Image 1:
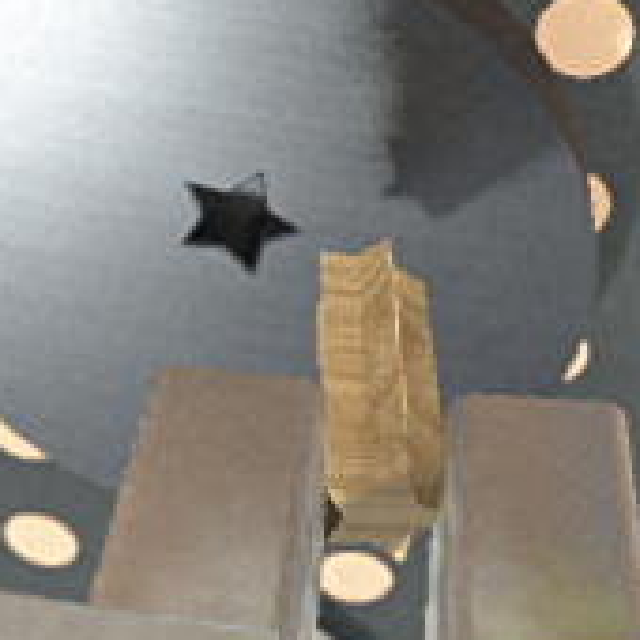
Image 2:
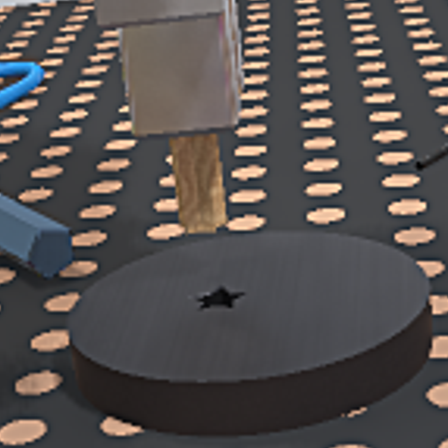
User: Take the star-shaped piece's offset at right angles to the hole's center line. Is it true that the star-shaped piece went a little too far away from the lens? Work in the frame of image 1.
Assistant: No
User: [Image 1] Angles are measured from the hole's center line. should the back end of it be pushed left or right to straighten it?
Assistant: left
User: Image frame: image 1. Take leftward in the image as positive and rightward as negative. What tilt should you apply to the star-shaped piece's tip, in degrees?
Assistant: -6°
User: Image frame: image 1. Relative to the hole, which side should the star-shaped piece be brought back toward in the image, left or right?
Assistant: Left
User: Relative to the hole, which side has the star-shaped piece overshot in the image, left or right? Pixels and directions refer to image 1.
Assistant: Right
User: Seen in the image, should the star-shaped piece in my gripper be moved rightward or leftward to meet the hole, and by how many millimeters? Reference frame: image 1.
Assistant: Leftward, 11.4 mm
